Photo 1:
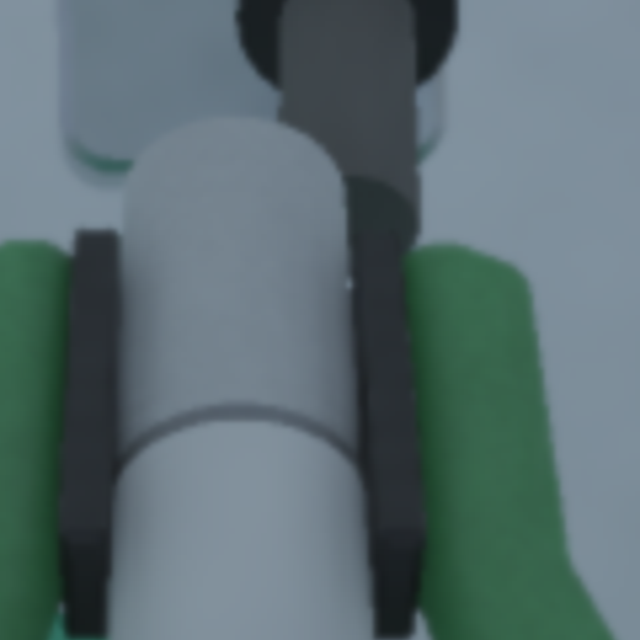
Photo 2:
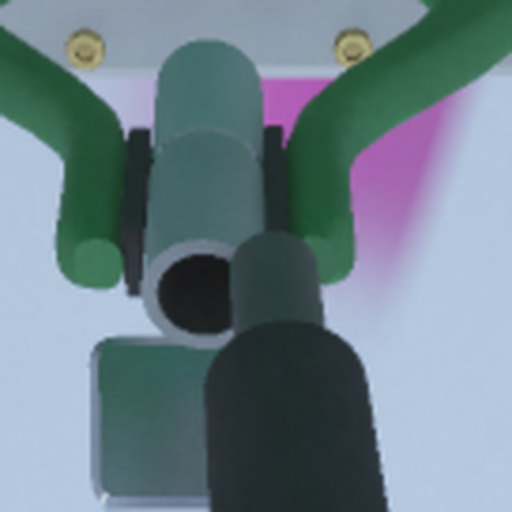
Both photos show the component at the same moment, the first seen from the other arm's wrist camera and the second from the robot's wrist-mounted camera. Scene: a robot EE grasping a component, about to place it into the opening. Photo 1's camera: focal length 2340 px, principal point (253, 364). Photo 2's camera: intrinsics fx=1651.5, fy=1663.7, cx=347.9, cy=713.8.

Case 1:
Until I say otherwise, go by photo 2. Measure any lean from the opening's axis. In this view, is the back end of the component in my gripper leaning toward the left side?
No
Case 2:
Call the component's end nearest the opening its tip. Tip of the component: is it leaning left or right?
Left.
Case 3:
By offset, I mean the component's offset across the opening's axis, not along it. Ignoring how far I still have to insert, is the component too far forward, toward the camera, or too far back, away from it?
It's too far forward.
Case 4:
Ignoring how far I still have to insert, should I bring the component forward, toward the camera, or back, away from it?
I should bring it back.
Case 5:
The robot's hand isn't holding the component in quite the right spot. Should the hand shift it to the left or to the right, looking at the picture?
It should shift it to the left.
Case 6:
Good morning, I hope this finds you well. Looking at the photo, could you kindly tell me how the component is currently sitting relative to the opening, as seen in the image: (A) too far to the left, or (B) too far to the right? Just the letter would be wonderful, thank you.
B
